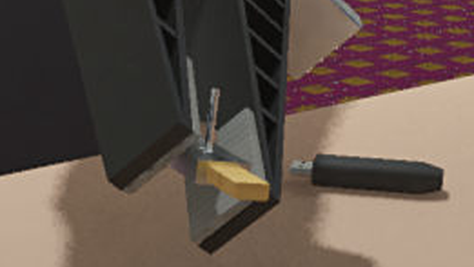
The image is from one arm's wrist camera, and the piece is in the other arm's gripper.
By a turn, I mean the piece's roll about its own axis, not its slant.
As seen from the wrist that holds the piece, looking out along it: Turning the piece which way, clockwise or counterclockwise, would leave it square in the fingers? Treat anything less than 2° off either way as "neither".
counterclockwise
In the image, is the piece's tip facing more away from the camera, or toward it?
toward
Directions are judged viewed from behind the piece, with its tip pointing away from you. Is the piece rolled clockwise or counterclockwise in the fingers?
clockwise
